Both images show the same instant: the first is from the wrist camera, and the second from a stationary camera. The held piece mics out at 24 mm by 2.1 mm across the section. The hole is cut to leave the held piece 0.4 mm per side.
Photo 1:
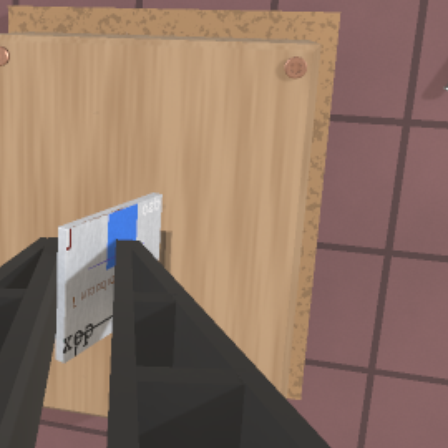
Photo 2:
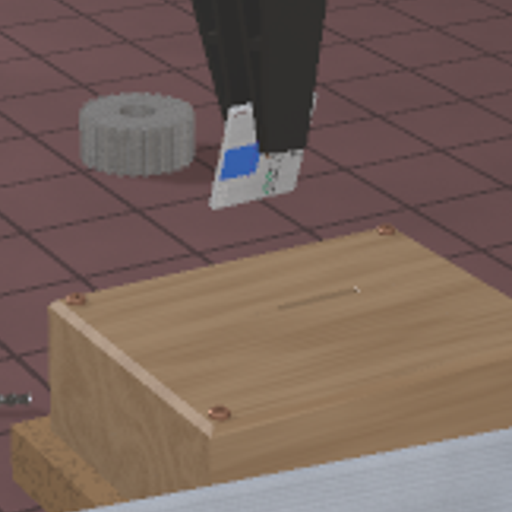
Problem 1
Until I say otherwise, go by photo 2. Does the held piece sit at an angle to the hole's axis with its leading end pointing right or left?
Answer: Left
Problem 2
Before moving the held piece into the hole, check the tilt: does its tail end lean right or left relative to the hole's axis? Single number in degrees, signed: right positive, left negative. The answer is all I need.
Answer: 9
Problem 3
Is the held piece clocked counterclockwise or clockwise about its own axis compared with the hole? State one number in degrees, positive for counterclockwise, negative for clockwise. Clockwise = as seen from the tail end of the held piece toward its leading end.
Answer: 0
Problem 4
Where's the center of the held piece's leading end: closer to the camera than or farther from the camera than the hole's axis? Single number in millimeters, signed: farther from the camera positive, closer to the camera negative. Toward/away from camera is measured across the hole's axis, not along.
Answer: -8.9
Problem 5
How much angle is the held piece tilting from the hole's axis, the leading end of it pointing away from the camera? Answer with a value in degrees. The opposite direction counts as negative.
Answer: 19
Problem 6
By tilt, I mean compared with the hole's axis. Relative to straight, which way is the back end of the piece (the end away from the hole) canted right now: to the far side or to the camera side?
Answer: Camera side
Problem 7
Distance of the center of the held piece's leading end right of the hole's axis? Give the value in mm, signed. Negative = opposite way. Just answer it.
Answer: -17.7
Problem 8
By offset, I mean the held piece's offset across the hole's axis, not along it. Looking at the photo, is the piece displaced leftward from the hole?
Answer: Yes
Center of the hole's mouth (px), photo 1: (163, 276)
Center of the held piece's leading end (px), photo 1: (155, 248)
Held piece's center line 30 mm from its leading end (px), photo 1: (68, 292)
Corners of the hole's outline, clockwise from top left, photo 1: (160, 231), (171, 232), (167, 319), (156, 318)
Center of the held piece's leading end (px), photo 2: (251, 198)
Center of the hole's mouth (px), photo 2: (317, 298)
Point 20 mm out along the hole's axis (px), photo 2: (319, 228)
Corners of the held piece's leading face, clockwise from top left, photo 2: (209, 205), (290, 185), (294, 190), (213, 210)
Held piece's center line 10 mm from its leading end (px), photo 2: (258, 168)
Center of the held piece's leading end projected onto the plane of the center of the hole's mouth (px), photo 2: (250, 311)
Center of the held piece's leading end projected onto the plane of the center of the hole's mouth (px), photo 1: (174, 206)
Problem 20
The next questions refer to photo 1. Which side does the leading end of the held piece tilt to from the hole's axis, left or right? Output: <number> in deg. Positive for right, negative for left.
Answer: 21
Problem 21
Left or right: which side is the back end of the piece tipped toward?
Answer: Left
